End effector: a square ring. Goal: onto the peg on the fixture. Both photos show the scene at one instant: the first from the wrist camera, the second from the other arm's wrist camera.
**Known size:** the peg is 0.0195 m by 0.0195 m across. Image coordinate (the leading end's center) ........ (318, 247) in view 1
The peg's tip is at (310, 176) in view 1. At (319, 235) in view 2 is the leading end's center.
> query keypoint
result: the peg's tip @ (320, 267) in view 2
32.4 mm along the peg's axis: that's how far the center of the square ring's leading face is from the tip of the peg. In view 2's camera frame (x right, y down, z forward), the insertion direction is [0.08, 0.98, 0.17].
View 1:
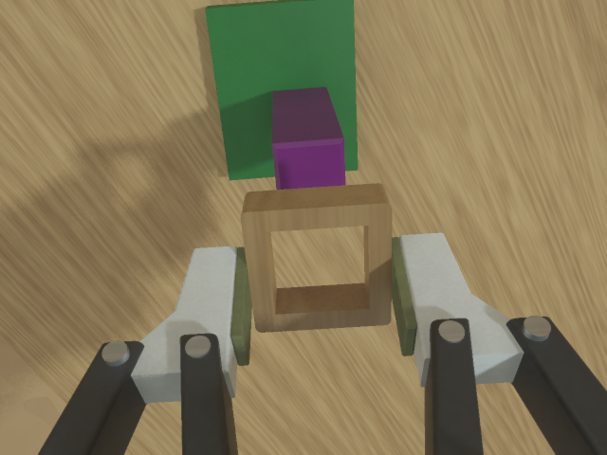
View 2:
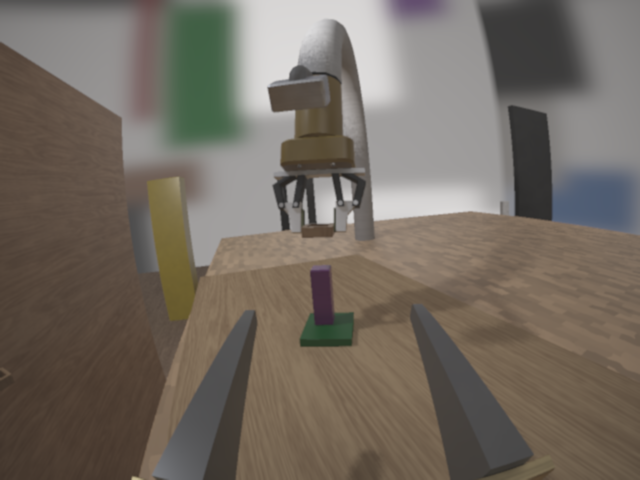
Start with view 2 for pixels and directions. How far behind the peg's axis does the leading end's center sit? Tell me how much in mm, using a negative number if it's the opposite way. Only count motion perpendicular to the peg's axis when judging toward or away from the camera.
4.3
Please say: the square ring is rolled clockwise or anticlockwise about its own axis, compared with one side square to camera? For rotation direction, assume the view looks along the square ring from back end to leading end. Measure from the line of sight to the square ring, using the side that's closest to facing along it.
Clockwise
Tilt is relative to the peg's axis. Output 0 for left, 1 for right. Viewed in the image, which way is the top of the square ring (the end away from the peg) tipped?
1
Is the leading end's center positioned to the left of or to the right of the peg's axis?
Right
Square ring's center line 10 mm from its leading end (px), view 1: (319, 271)
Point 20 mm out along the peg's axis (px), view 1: (315, 206)
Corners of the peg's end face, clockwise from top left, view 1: (276, 149), (340, 144), (342, 201), (282, 206)
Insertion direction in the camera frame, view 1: [-0.04, -0.46, 0.89]
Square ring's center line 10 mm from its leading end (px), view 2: (318, 225)
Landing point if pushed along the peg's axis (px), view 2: (321, 266)
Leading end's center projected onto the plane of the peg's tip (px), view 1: (310, 190)
